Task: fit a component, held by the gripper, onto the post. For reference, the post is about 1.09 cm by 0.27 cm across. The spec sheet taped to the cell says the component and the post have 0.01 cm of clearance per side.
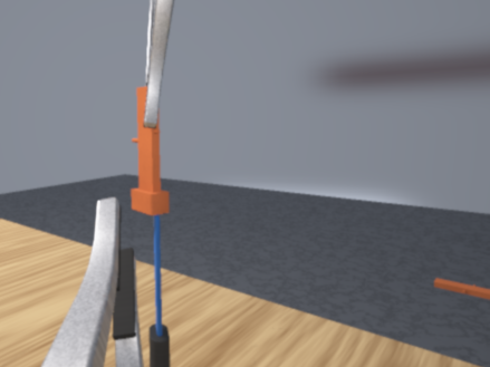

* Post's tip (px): [156, 214]
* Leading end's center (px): [150, 210]
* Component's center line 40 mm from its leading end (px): [148, 135]
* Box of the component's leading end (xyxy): [131, 206, 169, 215]
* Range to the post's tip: 22.0 cm
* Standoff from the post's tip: 2 mm
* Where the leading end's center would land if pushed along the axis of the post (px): [150, 214]
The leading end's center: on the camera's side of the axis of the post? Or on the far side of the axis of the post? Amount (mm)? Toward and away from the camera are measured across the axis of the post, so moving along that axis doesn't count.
Hard to tell from this view: probably between 3 mm to the camera's side and 8 mm to the far side. A closer look or another angle would help.
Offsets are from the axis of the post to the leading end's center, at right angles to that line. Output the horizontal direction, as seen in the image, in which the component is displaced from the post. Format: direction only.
left
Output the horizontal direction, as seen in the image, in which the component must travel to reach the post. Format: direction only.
right
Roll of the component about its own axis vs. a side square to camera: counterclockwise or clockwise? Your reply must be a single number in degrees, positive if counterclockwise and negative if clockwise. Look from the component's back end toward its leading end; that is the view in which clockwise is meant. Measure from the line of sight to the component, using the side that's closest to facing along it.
35
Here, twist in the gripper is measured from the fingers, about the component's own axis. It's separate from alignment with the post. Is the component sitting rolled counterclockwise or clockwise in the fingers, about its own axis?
Counterclockwise
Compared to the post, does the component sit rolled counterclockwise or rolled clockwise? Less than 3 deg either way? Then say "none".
Counterclockwise
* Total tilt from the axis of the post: 0 deg
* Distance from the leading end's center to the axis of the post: 3 mm
